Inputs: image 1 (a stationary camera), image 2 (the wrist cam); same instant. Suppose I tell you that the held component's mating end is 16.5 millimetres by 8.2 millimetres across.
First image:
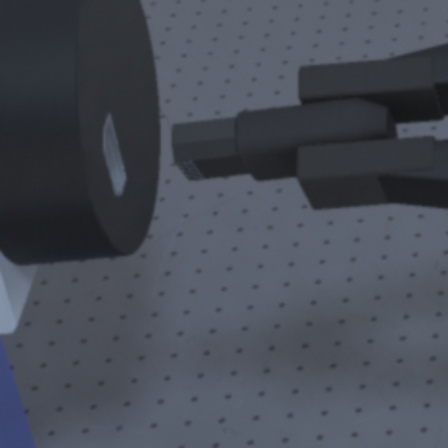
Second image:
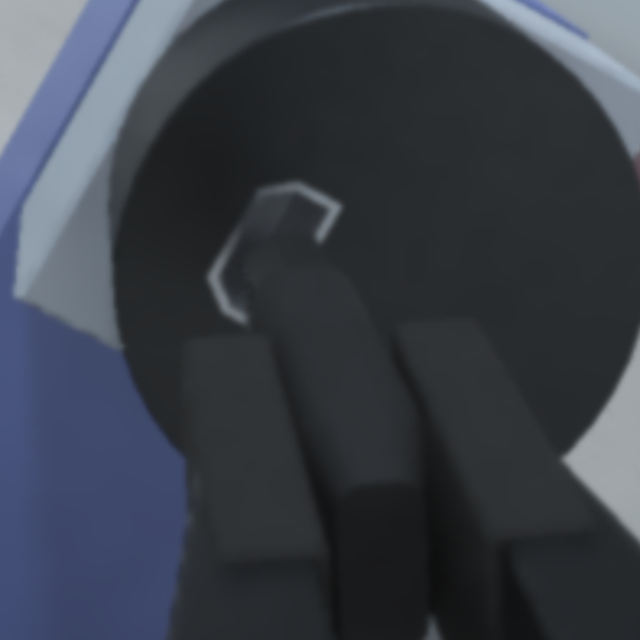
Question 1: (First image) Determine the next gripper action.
Twist the held component 32° clockwise, as seen from its tail end. Shift the held component 0.6 mm toward the top of the picture and 0.8 mm to the far side. Then guide it straight in.
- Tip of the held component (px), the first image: (181, 155)
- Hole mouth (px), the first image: (113, 158)
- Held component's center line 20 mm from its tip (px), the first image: (270, 144)
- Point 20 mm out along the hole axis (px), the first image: (202, 150)
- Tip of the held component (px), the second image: (281, 305)
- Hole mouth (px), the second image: (269, 251)
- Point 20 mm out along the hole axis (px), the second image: (295, 329)
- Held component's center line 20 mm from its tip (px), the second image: (315, 394)
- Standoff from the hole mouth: 15.5 mm
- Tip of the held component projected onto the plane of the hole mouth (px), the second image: (261, 247)
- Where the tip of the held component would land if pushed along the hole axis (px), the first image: (112, 161)
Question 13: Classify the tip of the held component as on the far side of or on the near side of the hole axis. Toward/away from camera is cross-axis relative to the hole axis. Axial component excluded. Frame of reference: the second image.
Near side
